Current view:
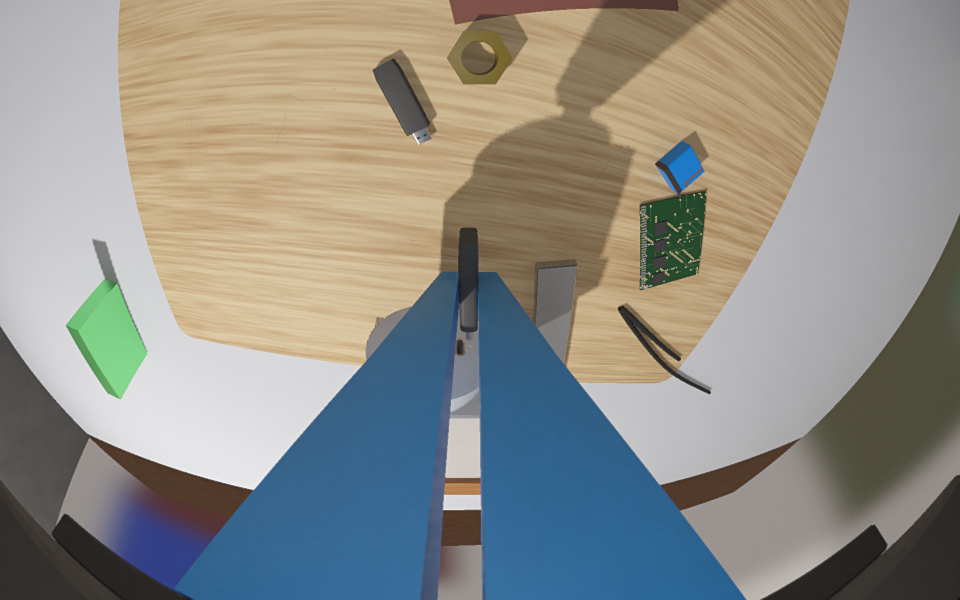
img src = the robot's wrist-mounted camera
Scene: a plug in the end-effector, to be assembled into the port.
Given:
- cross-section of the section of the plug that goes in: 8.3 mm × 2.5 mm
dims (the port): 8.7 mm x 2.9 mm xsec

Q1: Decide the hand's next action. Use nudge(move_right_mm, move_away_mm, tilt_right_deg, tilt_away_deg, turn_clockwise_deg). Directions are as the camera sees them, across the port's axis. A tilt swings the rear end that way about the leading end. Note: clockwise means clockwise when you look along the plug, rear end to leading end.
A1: nudge(-3.1, -1.7, 6, 2, -3)
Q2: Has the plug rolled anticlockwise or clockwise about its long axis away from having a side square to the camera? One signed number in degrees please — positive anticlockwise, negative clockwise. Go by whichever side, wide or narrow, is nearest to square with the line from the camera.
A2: -1
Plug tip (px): (469, 333)
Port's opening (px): (460, 347)
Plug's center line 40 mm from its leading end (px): (468, 250)
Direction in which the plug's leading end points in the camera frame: [-0.01, 0.77, 0.64]
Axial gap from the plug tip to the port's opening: 7.1 mm
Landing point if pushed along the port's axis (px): (467, 345)
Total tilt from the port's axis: 6 degrees
